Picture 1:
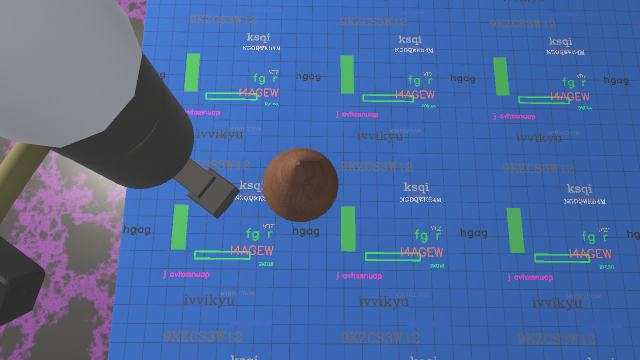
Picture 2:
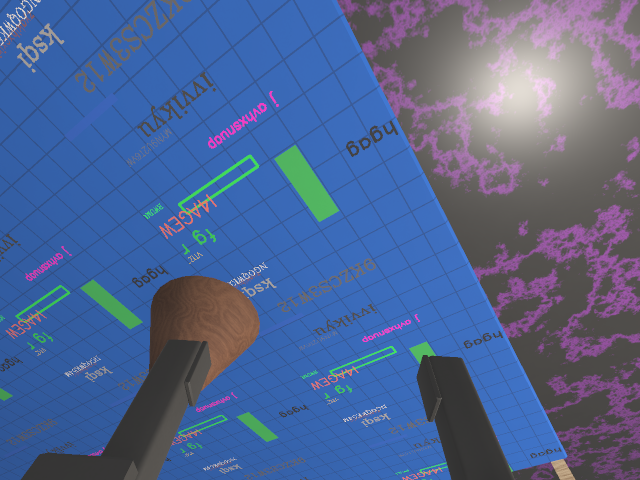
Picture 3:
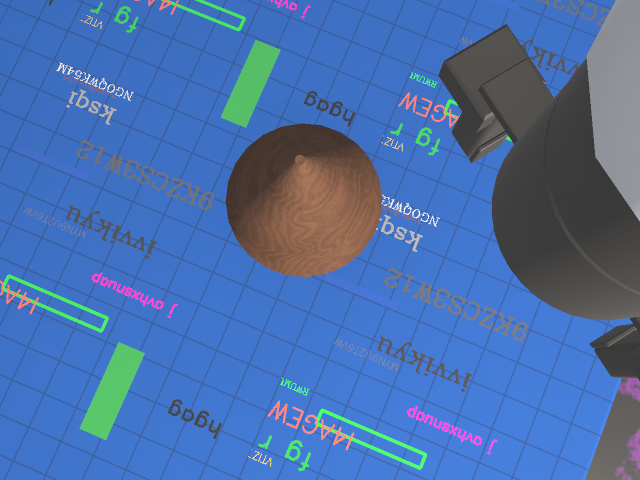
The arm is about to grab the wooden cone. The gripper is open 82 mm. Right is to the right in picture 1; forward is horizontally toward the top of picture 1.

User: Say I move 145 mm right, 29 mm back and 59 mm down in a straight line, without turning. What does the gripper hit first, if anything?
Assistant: The wooden cone
